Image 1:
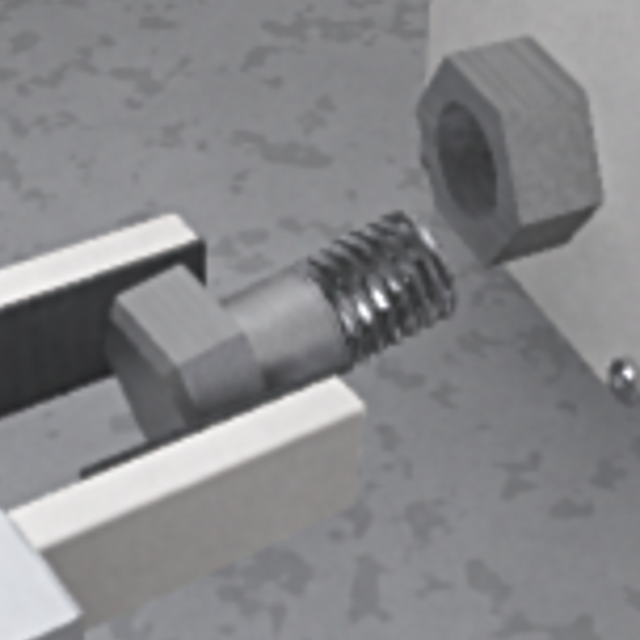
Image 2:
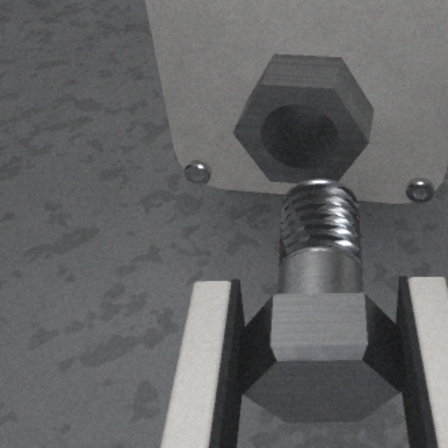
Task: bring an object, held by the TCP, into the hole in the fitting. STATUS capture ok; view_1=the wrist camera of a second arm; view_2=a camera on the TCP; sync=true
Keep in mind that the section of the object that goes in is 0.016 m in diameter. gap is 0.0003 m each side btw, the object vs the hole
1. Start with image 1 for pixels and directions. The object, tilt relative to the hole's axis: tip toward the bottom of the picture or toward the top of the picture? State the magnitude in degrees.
Up, 10.9 degrees
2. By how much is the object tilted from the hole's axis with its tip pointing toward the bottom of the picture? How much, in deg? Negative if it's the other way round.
-10.9
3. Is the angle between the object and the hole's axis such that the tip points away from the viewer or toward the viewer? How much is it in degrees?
Away, 1.6 degrees
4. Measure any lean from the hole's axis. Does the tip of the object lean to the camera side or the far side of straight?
It leans to the far side, by 1.6°.
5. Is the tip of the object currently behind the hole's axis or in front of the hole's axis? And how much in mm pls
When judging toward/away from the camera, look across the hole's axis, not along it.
Behind, 2.7 mm
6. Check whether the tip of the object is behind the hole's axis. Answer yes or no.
Yes
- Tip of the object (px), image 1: (423,262)
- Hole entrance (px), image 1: (465,163)
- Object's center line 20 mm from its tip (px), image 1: (295,331)
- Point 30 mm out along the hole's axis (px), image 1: (252,220)
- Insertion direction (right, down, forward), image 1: [0.87, -0.27, 0.41]
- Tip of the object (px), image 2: (320,202)
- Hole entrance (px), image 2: (299,137)
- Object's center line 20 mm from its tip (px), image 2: (320,285)
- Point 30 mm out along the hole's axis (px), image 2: (269,240)
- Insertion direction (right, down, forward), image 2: [0.16, -0.60, 0.79]
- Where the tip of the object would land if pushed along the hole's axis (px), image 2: (325,177)
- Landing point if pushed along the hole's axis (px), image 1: (480,246)
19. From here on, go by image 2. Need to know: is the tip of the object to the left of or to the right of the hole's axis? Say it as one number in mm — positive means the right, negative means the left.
+7.4
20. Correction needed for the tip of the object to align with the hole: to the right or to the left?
Left
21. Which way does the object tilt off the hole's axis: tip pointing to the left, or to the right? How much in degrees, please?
Left, 9.8 degrees
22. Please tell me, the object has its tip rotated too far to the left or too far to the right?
Too far to the left.
